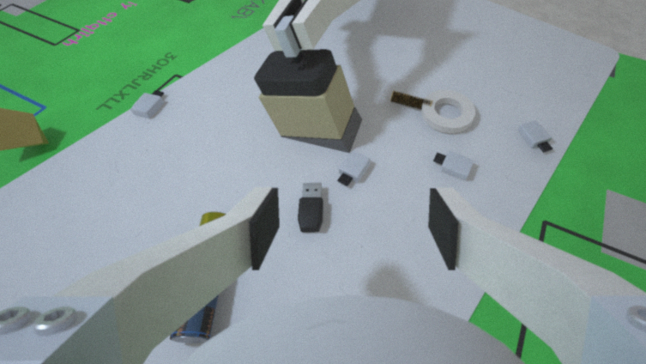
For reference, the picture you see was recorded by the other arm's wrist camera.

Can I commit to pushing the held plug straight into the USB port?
Yes. It's lined up and straight, so push it straight in.

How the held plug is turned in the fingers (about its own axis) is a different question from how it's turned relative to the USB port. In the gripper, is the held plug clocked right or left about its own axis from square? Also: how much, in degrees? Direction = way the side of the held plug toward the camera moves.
Can't tell exactly from this view: somewhere between 11° left and 21° right. I'd look again from closer, or from another side.

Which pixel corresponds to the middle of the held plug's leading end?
(299, 59)

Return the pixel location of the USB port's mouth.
(302, 65)

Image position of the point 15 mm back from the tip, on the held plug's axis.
(290, 38)

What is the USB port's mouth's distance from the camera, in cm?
23.5 cm

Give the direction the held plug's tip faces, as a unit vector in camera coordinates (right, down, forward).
[0.23, 0.65, 0.73]

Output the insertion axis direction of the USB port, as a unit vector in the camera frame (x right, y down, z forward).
[0.23, 0.65, 0.73]

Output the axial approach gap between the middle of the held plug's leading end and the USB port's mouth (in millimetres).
4.7 mm

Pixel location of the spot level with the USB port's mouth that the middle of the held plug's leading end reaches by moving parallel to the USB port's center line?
(302, 65)

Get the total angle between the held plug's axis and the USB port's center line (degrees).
0°
